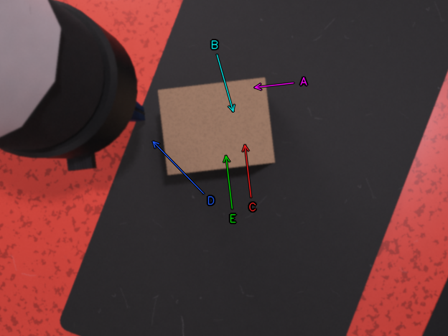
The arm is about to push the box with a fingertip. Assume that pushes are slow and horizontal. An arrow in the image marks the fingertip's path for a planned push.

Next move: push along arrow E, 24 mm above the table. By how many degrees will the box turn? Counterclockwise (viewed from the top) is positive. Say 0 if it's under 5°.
0
